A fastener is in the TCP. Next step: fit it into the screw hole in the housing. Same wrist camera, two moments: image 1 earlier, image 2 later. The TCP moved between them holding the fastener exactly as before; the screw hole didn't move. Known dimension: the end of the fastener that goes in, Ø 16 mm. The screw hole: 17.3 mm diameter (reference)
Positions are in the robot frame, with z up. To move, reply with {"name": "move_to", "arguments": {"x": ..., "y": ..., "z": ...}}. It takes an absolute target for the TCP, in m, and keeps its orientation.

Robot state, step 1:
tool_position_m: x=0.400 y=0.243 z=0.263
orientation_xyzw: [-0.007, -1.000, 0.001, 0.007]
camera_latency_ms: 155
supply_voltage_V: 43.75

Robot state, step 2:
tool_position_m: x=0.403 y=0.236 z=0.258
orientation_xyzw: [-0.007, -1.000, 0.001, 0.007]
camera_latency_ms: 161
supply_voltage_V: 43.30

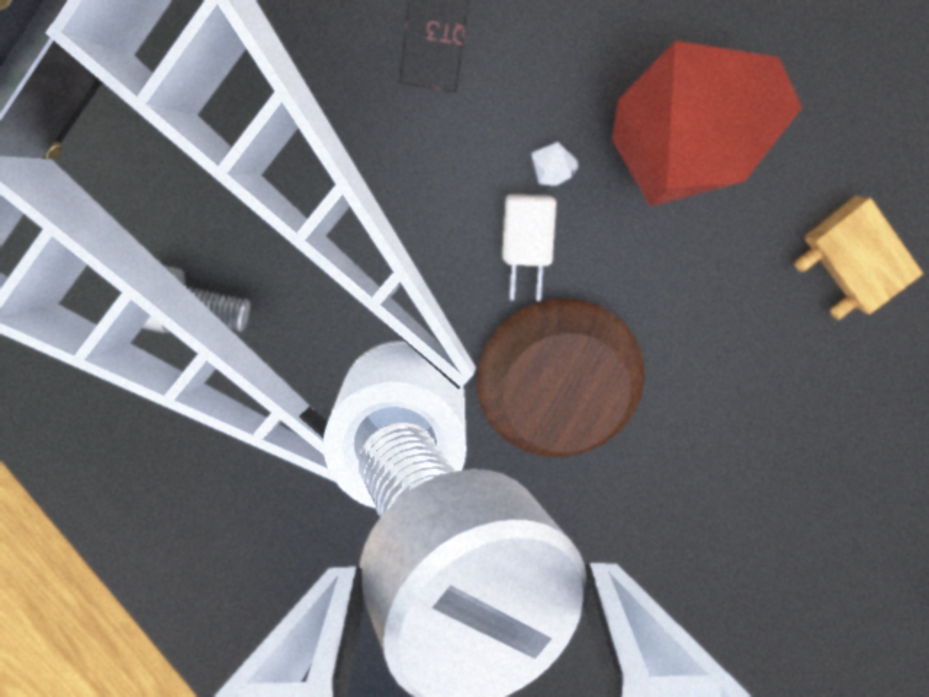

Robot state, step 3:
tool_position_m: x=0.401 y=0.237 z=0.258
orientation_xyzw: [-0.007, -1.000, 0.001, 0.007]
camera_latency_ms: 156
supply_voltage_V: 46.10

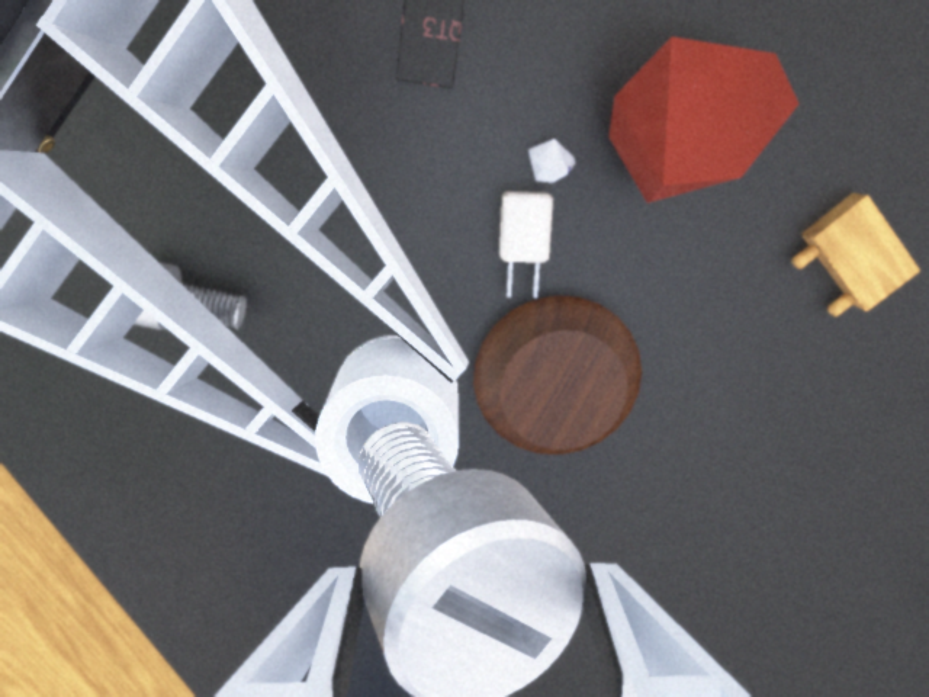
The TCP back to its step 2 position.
{"name": "move_to", "arguments": {"x": 0.403, "y": 0.236, "z": 0.258}}
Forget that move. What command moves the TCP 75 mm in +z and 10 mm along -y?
{"name": "move_to", "arguments": {"x": 0.401, "y": 0.227, "z": 0.333}}
